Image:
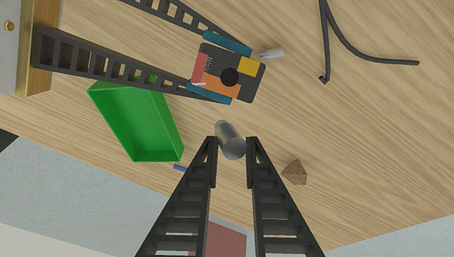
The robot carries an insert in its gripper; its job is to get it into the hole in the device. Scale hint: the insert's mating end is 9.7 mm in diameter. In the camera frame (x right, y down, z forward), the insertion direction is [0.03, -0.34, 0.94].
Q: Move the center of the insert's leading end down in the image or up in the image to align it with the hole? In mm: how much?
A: 29.1 mm up

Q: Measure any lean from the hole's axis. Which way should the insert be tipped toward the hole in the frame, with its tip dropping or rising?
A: dropping

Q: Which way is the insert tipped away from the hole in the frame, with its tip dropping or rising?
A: rising

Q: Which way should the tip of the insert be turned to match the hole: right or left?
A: Right

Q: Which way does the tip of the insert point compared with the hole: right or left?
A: Left

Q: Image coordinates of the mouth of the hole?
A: [229, 77]

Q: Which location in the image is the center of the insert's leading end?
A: [221, 126]

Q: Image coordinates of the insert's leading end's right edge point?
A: [228, 126]

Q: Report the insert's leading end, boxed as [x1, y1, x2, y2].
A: [214, 119, 228, 133]

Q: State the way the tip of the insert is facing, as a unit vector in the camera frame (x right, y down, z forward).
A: [-0.25, -0.38, 0.89]

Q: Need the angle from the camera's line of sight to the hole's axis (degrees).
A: 6.8

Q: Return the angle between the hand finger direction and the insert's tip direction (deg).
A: 26.4

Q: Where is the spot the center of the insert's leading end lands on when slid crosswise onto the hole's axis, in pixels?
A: [229, 78]

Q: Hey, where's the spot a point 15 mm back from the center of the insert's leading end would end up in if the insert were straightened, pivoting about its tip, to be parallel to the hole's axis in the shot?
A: [220, 135]

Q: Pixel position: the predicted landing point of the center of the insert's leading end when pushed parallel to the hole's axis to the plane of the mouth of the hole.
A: [221, 124]

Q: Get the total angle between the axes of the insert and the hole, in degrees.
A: 16.3
